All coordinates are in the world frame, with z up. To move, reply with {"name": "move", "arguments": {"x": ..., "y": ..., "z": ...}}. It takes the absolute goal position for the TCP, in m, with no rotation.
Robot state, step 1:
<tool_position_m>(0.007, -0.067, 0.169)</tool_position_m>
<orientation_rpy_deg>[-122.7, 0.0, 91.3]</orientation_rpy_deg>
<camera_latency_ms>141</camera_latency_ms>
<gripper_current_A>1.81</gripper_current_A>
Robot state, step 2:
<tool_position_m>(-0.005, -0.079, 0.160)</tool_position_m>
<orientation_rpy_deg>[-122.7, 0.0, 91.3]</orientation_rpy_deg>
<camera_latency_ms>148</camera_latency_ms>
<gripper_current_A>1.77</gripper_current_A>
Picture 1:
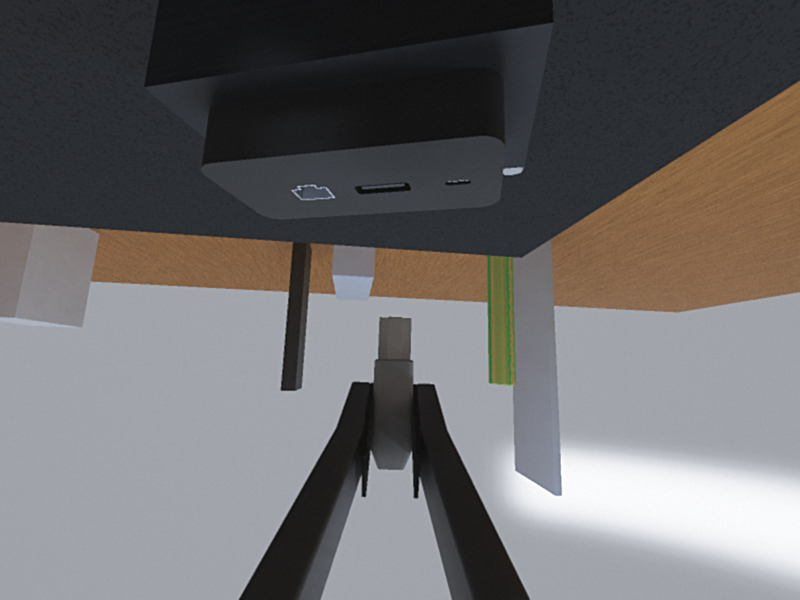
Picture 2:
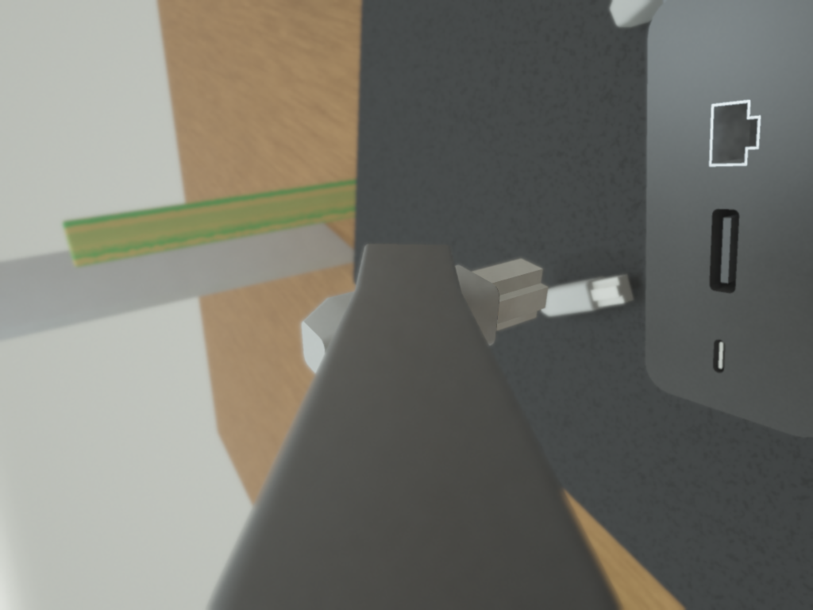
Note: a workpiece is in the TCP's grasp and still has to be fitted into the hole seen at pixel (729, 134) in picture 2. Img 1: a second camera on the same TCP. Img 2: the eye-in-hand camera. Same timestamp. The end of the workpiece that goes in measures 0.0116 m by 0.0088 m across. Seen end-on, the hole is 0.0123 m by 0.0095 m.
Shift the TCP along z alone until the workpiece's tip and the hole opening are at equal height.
{"name": "move", "arguments": {"x": -0.005, "y": -0.079, "z": 0.117}}

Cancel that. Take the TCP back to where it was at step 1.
{"name": "move", "arguments": {"x": 0.007, "y": -0.067, "z": 0.169}}

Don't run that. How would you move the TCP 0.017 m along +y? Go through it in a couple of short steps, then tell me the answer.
Now at (-0.005, -0.079, 0.160)
Move by (0.000, 0.017, 0.000)
x: -0.005 + 0.000 = -0.005
y: -0.079 + 0.017 = -0.062
z: 0.160 + 0.000 = 0.160
Answer: {"name": "move", "arguments": {"x": -0.005, "y": -0.062, "z": 0.160}}
